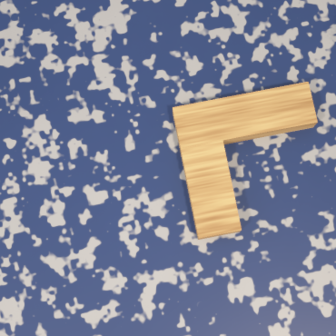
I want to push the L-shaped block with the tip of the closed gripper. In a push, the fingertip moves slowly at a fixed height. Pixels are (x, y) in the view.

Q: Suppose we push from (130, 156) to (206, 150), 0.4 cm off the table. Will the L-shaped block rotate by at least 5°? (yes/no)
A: no
